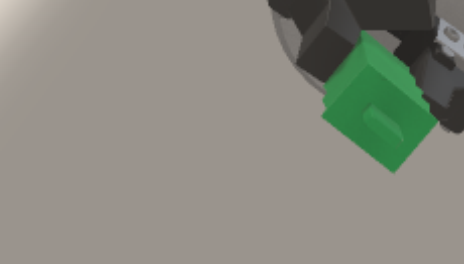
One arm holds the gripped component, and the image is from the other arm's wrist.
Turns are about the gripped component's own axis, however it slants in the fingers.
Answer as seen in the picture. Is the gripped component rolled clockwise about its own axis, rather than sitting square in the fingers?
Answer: Yes
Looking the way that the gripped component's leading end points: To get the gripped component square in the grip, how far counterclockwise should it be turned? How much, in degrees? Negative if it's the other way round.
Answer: -5
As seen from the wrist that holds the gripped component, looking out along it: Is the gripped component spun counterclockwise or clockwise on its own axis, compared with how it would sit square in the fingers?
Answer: Counterclockwise
